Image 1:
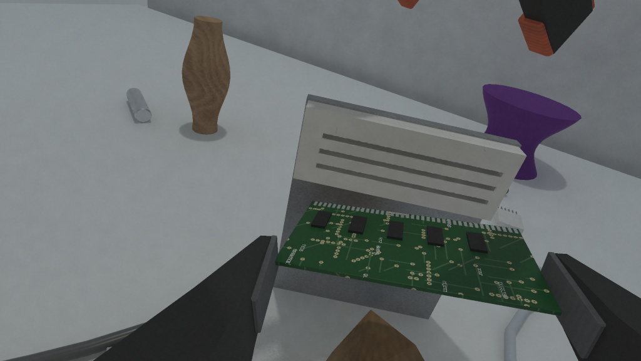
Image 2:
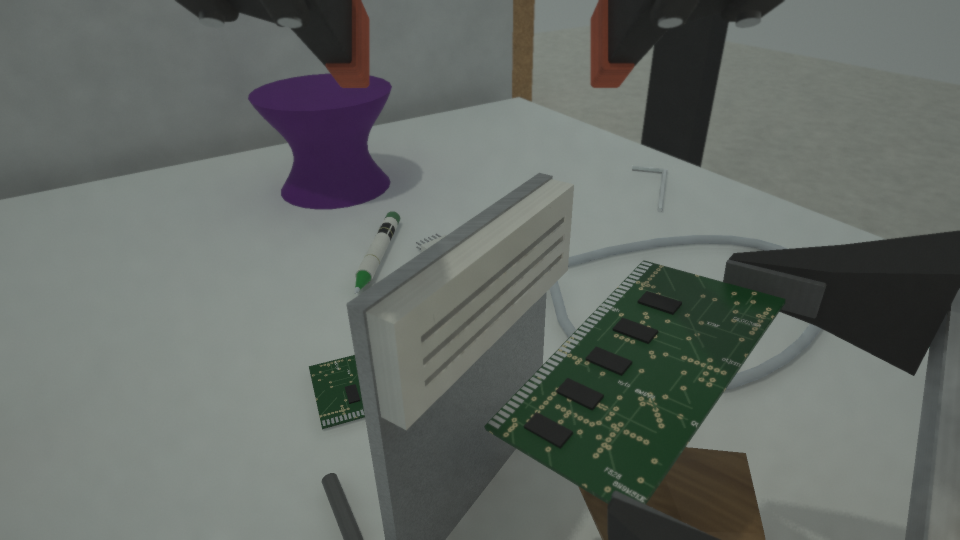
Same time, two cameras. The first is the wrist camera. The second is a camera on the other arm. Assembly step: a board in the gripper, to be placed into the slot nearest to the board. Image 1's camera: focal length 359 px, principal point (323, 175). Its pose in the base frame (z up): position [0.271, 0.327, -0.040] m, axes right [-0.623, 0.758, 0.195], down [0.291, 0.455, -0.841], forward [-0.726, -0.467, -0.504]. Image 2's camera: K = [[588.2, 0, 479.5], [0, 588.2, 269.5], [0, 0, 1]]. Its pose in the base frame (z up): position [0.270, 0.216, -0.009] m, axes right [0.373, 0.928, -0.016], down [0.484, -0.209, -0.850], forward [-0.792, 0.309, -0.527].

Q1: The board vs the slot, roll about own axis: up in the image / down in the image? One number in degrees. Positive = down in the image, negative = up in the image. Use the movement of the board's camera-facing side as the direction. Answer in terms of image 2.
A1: 11
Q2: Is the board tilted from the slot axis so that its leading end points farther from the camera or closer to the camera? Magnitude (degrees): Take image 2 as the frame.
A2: 12 degrees farther
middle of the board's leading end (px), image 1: (409, 215)
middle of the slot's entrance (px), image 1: (402, 184)
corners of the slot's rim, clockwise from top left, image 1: (319, 164), (486, 200), (484, 204), (318, 168)
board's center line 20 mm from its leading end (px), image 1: (407, 240)
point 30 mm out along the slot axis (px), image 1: (410, 224)
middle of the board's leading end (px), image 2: (572, 335)
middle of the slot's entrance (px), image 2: (504, 310)
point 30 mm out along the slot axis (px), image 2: (590, 342)
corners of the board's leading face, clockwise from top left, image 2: (640, 263), (640, 266), (489, 424), (488, 421)
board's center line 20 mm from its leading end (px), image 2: (630, 358)
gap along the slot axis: 24.2 mm
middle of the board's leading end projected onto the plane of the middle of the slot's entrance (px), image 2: (504, 310)
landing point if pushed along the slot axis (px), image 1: (402, 184)
